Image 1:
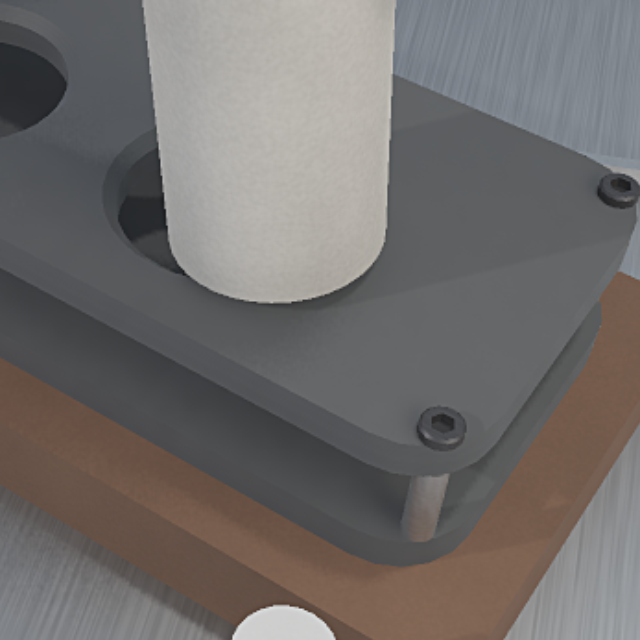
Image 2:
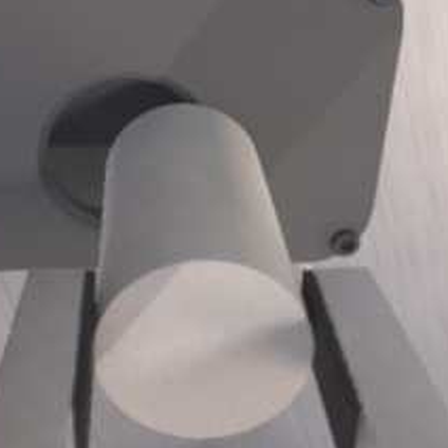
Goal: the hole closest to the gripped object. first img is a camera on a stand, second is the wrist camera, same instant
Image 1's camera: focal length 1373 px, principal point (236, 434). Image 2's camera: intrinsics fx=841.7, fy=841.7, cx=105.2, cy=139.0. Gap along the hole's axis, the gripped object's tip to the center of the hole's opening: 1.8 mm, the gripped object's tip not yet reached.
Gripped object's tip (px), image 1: (276, 228)
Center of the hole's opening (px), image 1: (225, 193)
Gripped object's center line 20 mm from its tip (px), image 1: (272, 114)
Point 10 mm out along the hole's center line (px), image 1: (227, 141)
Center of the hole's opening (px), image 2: (126, 156)
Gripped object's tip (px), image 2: (182, 174)
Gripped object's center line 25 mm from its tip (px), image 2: (189, 236)
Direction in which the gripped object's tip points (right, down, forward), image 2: [0.03, -0.41, 0.91]
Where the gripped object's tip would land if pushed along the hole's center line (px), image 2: (180, 170)
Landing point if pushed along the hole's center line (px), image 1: (276, 237)
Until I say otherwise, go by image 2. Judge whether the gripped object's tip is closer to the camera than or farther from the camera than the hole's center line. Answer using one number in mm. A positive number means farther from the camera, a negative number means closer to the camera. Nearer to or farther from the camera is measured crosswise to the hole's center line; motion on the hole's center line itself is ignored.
7
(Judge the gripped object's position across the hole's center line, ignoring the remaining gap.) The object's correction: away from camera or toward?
Toward the camera.
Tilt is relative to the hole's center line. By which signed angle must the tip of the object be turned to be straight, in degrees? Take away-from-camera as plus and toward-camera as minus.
-2°
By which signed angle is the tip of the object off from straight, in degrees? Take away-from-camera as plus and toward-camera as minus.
+2°
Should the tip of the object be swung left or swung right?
It should be swung left.
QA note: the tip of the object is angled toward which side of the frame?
Right
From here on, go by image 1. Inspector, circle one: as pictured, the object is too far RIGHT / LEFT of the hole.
Right
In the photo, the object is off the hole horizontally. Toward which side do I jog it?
The left side
